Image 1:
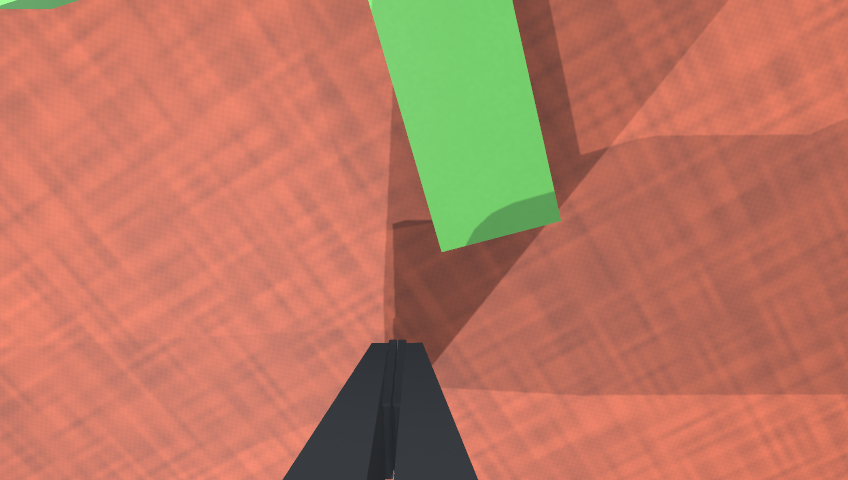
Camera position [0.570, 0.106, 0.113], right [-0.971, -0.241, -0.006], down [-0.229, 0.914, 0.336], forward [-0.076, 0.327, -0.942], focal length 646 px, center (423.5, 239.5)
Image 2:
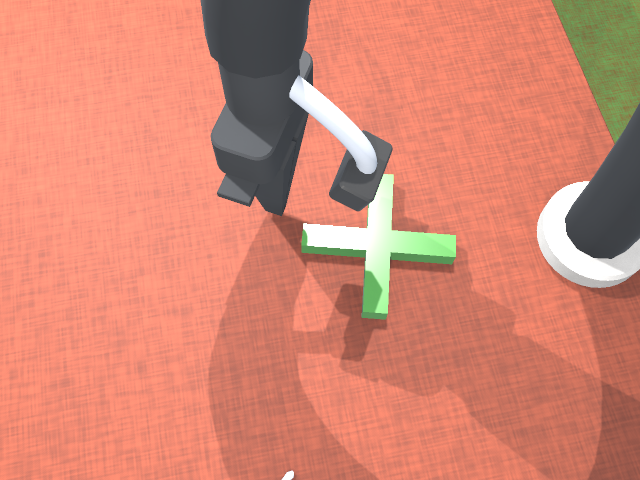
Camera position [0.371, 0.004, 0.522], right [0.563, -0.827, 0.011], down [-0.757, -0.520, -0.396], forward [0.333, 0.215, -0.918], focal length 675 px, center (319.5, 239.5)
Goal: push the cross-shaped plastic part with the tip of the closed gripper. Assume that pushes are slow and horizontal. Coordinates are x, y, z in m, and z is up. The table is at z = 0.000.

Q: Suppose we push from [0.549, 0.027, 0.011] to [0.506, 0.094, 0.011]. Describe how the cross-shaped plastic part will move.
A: It slides, and turns clockwise by about 40° (seen from above).
